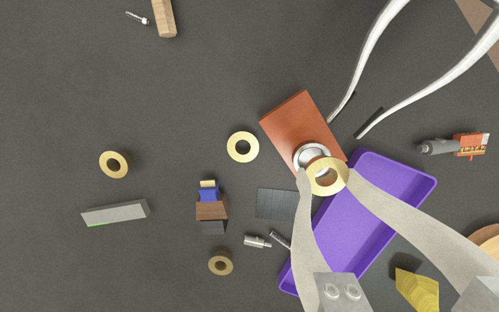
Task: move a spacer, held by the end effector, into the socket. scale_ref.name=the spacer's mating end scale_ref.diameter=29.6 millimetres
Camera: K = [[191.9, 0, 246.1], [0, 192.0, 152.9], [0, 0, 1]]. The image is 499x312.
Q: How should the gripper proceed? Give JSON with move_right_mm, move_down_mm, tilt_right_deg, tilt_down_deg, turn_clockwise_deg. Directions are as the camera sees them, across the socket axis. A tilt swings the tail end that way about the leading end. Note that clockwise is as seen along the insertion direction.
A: {"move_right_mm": -0.8, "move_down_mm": 2.2, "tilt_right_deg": -3, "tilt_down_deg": -4, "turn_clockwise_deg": 0}
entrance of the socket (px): (312, 161)
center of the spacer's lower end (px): (320, 168)
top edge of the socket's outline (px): (313, 148)
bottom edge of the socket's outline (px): (310, 173)
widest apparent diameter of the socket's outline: 28 px
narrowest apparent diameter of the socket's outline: 25 px
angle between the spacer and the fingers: 0°
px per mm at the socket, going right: 0.9
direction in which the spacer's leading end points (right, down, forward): [0.03, -0.39, 0.92]
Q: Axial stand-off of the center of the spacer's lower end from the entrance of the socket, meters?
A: Unclear from this far: probably 0.010 to 0.034 m. A closer look would help.
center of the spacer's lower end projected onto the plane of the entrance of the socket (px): (313, 159)
